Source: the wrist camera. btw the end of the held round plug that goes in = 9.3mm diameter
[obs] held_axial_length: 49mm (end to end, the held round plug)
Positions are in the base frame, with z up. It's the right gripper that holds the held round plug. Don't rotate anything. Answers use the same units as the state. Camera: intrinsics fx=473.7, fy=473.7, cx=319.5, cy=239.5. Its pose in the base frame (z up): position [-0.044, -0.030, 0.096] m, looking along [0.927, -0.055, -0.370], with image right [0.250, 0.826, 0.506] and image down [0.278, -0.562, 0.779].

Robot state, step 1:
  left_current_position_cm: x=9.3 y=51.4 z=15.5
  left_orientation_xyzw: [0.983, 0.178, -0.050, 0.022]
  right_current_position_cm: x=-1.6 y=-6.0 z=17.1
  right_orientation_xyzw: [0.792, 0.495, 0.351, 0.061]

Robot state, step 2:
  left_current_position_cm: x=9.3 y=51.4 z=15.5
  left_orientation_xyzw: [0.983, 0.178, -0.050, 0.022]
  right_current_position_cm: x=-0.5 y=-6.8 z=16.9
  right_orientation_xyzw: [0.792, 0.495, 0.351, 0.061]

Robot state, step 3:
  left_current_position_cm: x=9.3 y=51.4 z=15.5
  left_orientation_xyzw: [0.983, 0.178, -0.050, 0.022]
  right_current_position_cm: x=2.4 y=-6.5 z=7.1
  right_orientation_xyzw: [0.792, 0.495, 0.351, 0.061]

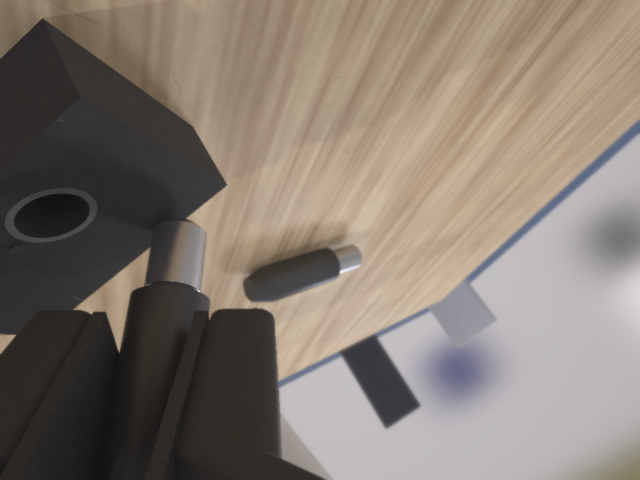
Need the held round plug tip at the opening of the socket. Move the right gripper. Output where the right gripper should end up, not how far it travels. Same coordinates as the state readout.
x=0.5 y=-7.5 z=6.9

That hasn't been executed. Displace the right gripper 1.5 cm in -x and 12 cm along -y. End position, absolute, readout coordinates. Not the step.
x=0.9 y=-18.5 z=7.1

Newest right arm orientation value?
[0.792, 0.495, 0.351, 0.061]

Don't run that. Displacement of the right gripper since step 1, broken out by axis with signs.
x=4.0 y=-0.5 z=-10.0
